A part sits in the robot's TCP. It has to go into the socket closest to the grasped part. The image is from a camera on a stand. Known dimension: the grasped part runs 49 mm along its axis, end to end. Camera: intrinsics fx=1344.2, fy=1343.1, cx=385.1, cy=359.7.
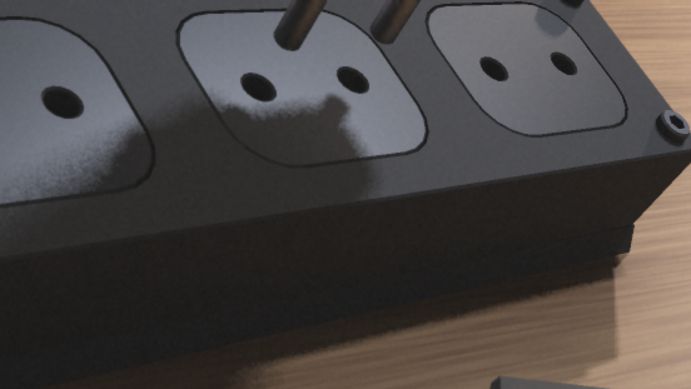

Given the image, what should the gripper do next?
It's lined up and straight, so slide it straight in.
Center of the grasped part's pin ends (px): x=334, y=39
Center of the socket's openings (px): x=307, y=83
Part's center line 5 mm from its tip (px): x=349, y=14
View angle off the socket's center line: 54°
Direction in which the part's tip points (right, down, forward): [-0.46, 0.56, 0.69]
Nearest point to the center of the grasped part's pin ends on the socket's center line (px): x=334, y=38
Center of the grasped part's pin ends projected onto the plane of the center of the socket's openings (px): x=307, y=84
